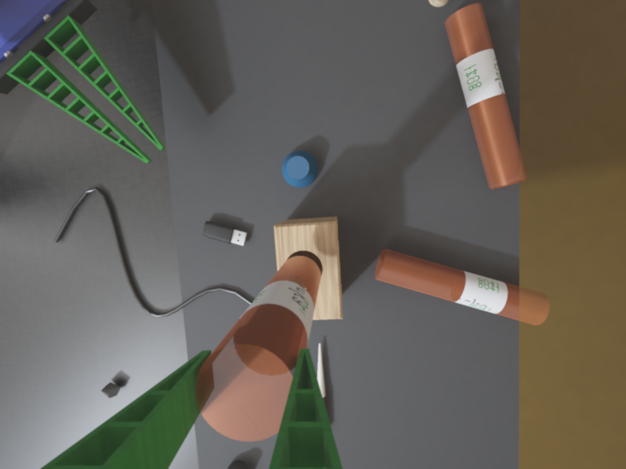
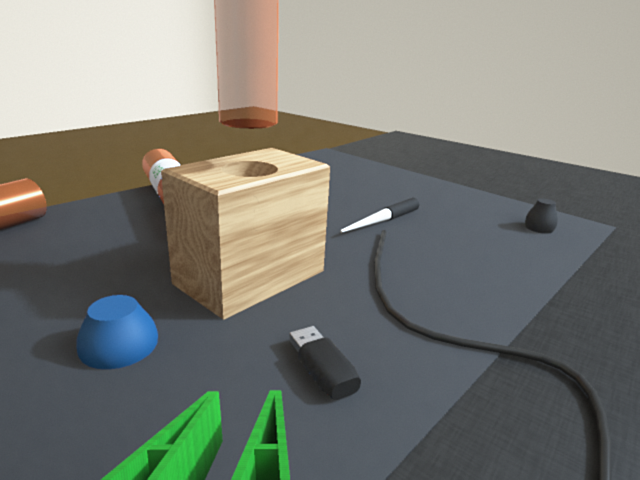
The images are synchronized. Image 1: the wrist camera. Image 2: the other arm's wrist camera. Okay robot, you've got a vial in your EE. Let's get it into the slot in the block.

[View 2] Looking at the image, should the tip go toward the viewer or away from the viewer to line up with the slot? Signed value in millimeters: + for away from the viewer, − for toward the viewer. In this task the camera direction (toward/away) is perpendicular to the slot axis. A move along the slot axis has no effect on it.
0.0
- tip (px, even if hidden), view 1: [300, 275]
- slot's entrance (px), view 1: [303, 269]
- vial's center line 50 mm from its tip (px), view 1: [289, 298]
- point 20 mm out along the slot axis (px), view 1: [300, 275]
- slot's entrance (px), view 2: [249, 168]
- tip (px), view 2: [248, 123]
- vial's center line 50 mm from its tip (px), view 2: [246, 3]
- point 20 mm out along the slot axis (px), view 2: [249, 127]
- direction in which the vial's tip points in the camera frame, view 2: [-0.05, 0.91, 0.42]
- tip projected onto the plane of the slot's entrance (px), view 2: [249, 168]
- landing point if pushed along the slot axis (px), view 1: [303, 269]
